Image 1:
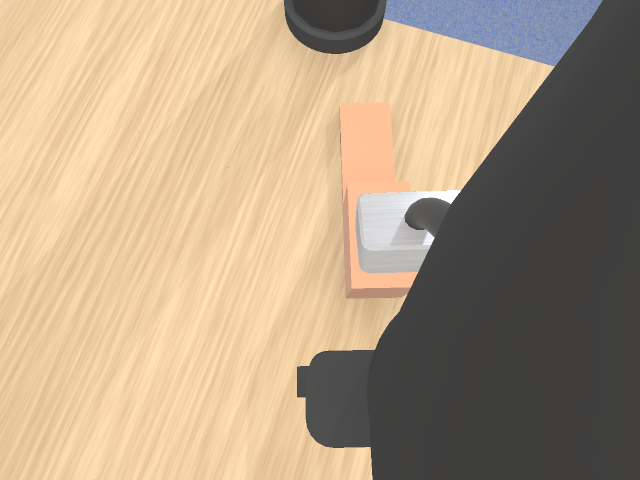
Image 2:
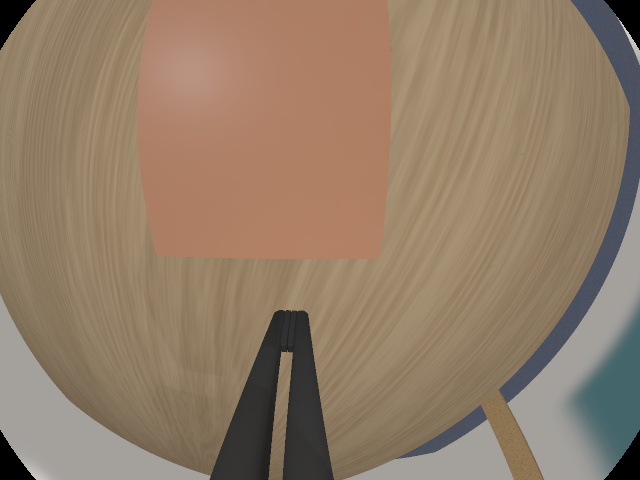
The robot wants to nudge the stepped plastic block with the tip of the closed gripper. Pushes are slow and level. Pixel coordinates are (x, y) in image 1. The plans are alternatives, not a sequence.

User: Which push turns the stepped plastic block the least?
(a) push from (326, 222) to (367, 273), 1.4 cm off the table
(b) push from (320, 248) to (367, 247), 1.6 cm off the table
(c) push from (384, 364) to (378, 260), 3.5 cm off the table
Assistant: (c)

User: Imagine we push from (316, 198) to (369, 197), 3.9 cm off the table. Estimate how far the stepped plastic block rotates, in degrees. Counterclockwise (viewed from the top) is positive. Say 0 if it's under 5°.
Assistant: -21

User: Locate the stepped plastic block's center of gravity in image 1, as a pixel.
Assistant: (374, 225)
